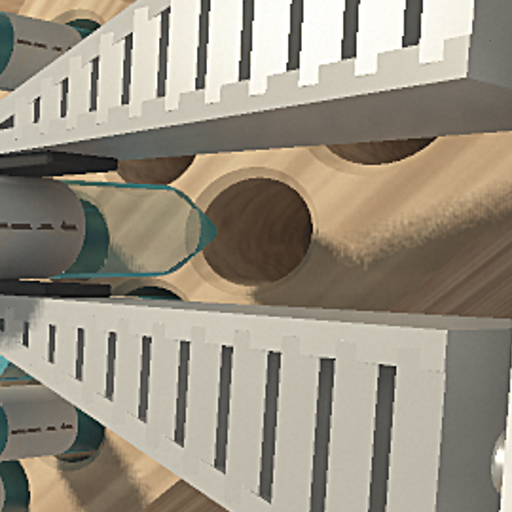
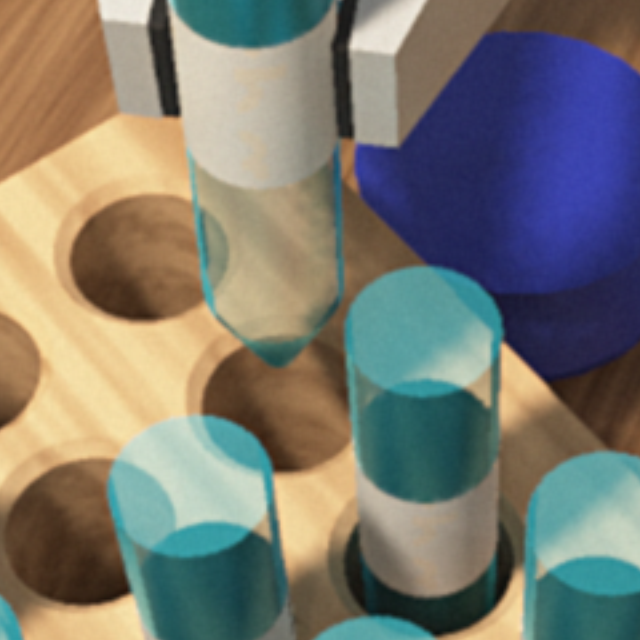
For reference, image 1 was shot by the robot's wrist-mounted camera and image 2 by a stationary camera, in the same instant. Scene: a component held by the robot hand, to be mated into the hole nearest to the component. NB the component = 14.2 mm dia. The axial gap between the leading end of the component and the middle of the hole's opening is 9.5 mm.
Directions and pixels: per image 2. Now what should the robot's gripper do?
It's lined up and straight, so slide it straight in.
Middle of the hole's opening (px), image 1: (247, 231)
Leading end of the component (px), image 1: (206, 231)
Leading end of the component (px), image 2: (278, 354)
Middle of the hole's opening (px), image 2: (283, 394)
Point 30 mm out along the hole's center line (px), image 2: (263, 231)
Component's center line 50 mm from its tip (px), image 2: (255, 39)
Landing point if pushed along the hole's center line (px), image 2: (284, 402)
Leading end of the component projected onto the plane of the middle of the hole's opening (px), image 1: (241, 234)

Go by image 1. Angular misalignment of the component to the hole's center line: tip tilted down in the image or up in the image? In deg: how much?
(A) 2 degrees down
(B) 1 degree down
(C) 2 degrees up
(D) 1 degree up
C

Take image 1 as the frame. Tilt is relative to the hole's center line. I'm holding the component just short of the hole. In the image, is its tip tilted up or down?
Up

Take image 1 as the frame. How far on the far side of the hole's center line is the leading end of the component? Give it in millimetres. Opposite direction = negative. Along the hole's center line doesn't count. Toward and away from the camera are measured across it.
0.9

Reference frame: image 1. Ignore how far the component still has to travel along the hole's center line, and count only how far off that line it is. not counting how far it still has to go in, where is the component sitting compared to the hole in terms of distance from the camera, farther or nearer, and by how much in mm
farther, 0.9 mm
